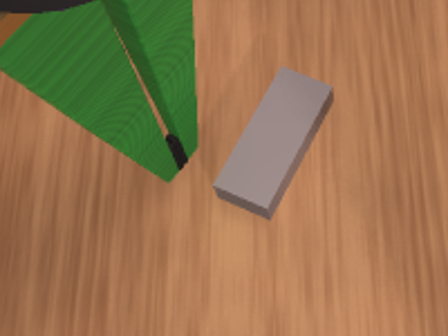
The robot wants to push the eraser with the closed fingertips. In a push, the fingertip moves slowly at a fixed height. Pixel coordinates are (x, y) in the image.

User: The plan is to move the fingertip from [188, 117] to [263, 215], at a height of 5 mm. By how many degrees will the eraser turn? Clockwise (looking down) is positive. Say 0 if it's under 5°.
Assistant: -37

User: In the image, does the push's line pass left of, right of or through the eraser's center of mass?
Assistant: Left of it

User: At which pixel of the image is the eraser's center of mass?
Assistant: [276, 141]

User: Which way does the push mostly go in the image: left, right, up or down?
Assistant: down
